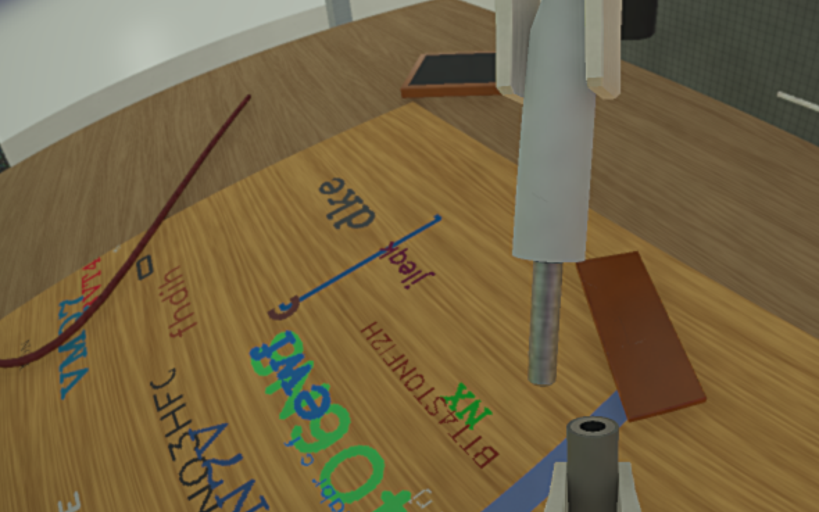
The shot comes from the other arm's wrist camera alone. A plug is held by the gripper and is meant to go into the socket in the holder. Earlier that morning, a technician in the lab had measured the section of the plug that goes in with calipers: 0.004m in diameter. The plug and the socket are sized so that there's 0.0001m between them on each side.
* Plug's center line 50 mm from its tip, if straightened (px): (542, 24)

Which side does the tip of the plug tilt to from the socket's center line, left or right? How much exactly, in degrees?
Left, 3.8°

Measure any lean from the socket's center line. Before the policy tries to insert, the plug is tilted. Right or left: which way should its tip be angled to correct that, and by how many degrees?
Right, 3.8 degrees
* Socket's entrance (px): (592, 426)
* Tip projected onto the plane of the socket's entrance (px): (543, 447)
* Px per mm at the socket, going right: 6.3
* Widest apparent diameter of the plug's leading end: 20 px
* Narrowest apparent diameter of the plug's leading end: 7 px

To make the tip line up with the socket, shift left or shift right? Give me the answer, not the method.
Right

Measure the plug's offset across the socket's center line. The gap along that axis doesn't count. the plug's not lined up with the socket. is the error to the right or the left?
to the left

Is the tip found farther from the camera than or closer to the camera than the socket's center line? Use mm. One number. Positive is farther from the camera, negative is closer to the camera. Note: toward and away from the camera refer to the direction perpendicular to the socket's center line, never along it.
-7.2

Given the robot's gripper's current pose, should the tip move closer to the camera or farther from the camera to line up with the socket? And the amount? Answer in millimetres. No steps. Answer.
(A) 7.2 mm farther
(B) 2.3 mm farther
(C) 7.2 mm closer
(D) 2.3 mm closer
A
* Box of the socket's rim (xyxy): [579, 421, 606, 432]
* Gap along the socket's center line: 10.5 mm
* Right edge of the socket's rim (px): (606, 426)
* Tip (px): (541, 383)
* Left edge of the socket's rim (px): (579, 426)
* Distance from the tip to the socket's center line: 10.4 mm
